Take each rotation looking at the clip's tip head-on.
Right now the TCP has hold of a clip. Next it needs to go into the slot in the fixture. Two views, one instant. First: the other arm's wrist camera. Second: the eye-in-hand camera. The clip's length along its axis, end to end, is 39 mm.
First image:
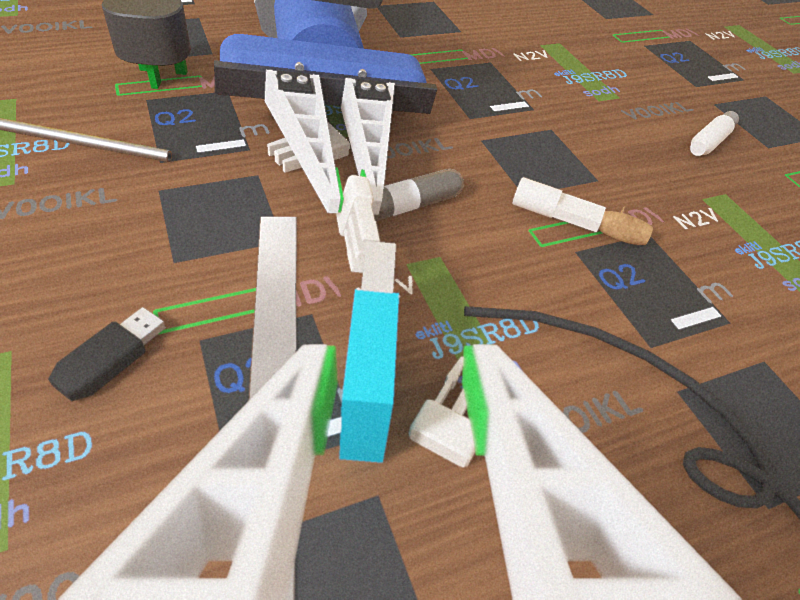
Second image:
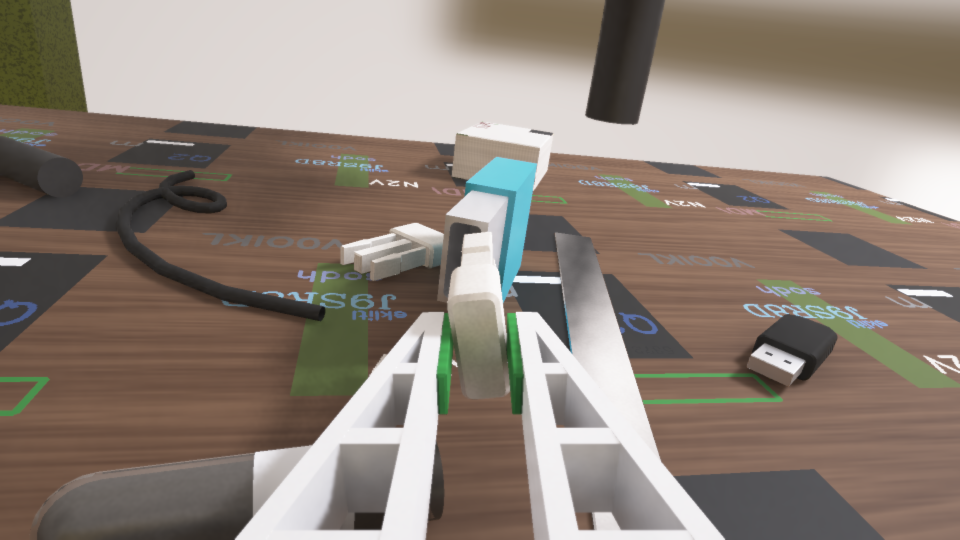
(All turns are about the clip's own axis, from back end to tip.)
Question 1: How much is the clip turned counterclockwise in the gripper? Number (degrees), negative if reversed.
-7
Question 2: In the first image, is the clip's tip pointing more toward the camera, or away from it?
Toward
